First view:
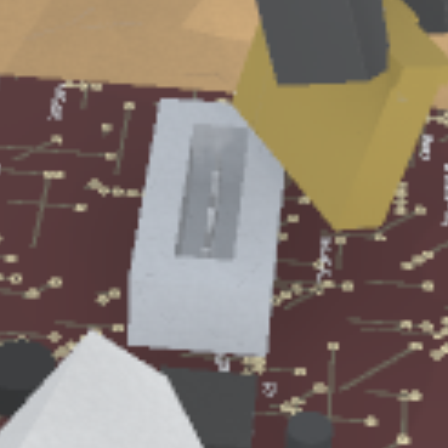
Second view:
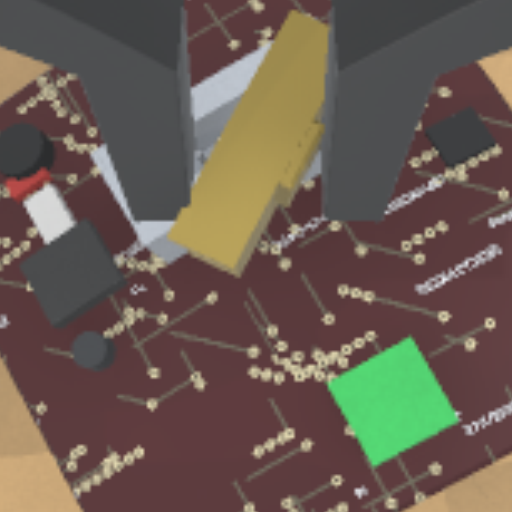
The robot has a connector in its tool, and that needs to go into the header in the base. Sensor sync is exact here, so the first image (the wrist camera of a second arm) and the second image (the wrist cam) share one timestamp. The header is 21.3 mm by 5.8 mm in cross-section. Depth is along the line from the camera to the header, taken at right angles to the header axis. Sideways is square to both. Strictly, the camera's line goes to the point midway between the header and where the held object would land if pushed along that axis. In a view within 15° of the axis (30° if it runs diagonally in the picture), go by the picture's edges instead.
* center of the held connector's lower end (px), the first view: (303, 165)
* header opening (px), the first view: (213, 189)
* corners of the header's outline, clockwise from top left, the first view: (194, 123), (249, 127), (233, 260), (173, 255)
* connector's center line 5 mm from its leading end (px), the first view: (319, 123)
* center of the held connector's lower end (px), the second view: (261, 177)
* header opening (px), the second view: (229, 127)
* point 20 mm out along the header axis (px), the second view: (174, 46)
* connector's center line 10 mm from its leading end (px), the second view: (262, 156)
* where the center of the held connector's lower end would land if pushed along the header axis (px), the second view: (269, 188)
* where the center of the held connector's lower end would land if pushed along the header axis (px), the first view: (300, 196)
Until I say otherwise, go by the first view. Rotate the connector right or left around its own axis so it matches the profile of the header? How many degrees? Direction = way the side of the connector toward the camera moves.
33 deg left
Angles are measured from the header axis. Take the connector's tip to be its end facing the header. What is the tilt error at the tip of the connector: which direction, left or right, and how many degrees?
Left, 14°
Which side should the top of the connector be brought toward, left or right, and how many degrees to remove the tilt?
Left, 14°
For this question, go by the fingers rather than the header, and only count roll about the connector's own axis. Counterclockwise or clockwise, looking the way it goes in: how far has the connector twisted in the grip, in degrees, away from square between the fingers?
clockwise, 27 degrees
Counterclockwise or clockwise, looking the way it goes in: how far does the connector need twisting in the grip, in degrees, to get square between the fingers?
counterclockwise, 27 degrees
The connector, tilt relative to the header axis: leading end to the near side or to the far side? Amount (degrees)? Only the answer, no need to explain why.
6 deg to the near side
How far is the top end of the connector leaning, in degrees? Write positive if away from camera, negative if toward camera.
+6°
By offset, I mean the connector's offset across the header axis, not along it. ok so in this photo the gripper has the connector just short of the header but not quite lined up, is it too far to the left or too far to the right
too far to the right
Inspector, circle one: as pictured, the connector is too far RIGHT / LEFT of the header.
Right
